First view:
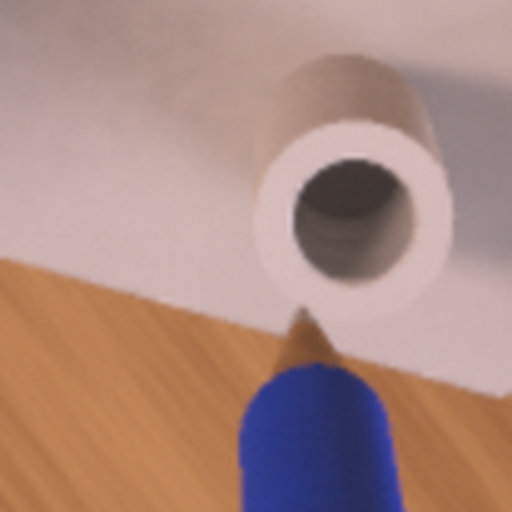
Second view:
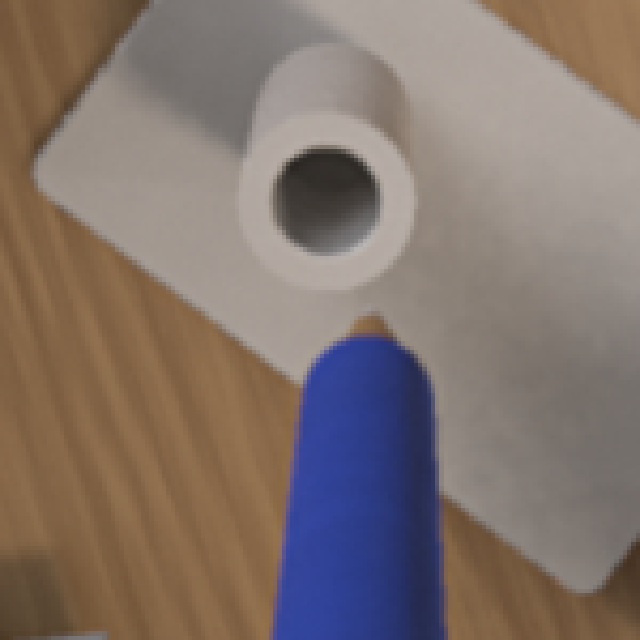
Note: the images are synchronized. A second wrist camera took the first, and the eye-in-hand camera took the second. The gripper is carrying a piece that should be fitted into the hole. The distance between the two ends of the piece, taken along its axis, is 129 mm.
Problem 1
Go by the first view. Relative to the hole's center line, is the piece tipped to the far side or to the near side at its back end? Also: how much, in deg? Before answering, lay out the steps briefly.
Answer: If it were straight, the piece would be seen about 19° from end-on
It's seen about 22° from end-on
Its back end leans 22 - 19 = 3° to the far side, so its leading end points to the near side
Answer: 3 degrees to the far side
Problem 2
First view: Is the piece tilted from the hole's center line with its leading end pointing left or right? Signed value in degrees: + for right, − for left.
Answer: -1
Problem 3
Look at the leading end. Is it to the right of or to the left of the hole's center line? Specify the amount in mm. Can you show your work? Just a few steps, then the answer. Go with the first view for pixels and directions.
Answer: Leading end at (302, 312), hole at (354, 221)
Gap along the axis ≈ 25.2 mm
Pushed straight in, it lands at (297, 223)
Its miss has a component of 56.0 px left
Scale that way ≈ 10.41 px/mm
Offset = 56.0 / 10.41 = 5.4 mm
Answer: 5.4 mm left
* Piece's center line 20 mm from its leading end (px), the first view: (312, 417)
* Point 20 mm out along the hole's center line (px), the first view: (362, 289)
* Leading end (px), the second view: (371, 311)
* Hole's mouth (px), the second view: (326, 202)
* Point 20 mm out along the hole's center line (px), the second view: (319, 272)
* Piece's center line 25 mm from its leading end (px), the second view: (367, 409)
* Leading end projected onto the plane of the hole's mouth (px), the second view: (373, 218)
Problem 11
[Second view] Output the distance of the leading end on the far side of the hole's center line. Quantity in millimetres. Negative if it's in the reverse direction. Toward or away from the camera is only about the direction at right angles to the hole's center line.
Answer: 1.4
